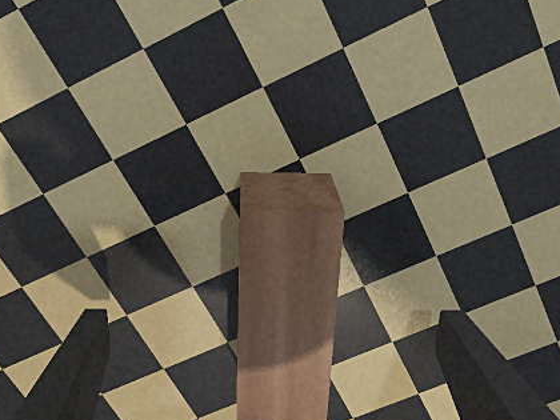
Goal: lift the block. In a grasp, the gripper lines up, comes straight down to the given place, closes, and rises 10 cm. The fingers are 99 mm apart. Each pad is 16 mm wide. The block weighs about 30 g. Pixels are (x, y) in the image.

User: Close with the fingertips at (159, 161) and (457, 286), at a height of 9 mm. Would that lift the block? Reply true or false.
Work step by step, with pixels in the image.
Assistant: Way in: clear.
The fingers overlap it by 17 mm from their tips.
Width at the pads: 33 mm
Once gripped, the pads press on it about 10° from head-on.
Weight: about 30 g
Center of mass: (283, 299), 27 mm horizontally from the middle of where it's gripped
The pads can hold that.
Answer: true
